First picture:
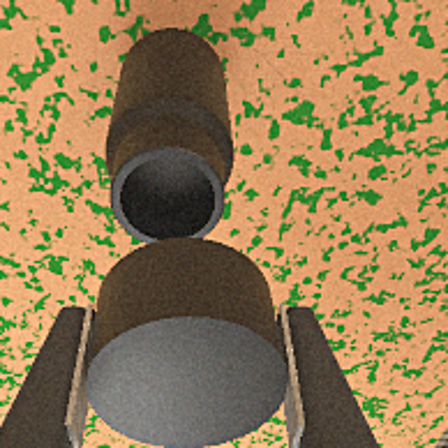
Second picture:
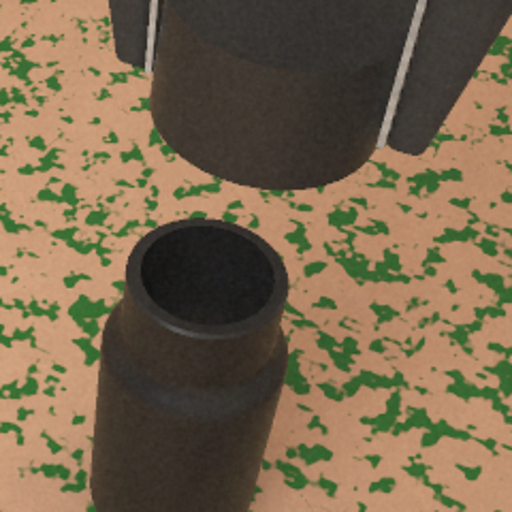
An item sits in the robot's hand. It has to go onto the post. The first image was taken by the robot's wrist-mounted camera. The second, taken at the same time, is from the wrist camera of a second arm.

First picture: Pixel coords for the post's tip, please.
(167, 202)
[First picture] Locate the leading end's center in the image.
(184, 309)
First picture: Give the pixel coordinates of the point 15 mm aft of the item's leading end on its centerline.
(186, 365)
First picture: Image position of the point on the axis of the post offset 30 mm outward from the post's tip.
(164, 281)
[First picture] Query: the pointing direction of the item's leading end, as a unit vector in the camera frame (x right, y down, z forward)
[-0.03, -0.71, 0.70]
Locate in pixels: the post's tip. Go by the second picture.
(207, 273)
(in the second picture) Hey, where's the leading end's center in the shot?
(263, 112)
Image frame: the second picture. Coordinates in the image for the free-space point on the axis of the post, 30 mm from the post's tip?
(229, 145)
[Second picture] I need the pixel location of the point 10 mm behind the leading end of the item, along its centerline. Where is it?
(276, 58)
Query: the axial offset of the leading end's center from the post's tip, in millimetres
38.4
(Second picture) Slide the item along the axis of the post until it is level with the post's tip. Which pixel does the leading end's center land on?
(229, 282)
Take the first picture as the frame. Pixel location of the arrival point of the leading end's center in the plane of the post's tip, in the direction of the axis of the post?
(185, 202)
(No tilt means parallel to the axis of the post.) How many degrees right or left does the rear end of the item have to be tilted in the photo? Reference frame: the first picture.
2° left.
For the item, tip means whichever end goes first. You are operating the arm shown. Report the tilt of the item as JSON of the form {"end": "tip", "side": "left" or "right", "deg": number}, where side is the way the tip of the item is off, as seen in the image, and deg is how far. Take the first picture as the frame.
{"end": "tip", "side": "left", "deg": 2}
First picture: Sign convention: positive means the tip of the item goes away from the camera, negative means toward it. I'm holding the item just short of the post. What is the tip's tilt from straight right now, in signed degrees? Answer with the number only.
2
